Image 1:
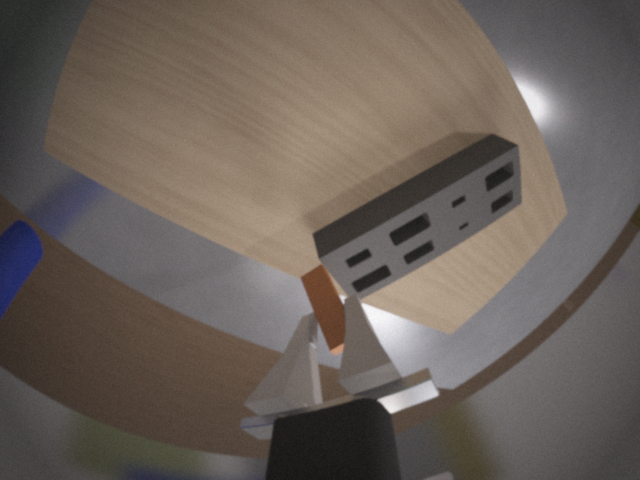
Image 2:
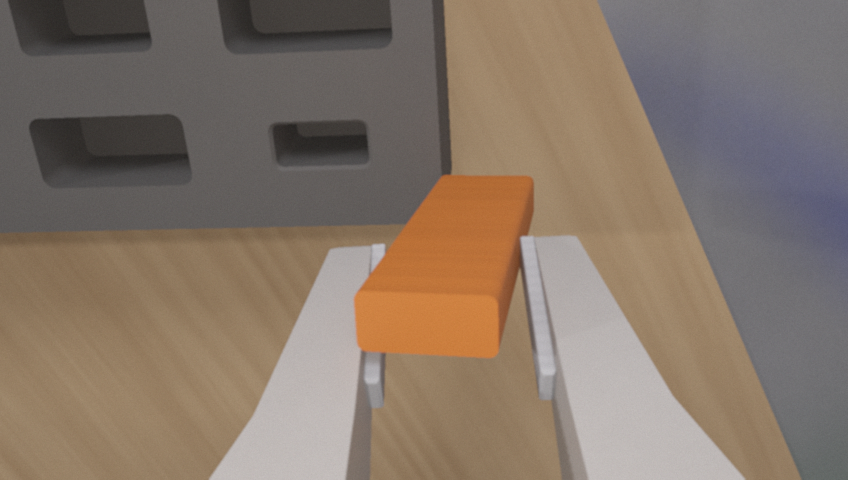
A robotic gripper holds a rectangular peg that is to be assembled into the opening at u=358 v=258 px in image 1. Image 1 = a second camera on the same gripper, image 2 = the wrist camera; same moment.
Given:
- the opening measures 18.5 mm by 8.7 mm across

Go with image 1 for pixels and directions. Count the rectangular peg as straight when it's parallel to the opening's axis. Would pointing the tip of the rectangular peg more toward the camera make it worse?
Yes
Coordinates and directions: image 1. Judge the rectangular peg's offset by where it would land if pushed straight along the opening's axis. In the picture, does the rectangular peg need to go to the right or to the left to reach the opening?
It needs to go to the right.
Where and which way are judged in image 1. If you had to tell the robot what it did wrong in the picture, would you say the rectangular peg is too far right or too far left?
I'd say it's too far left.
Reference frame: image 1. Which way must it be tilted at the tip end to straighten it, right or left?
right
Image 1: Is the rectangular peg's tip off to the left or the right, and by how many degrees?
The left, 8°
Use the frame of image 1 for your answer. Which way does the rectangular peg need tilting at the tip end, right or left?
Right
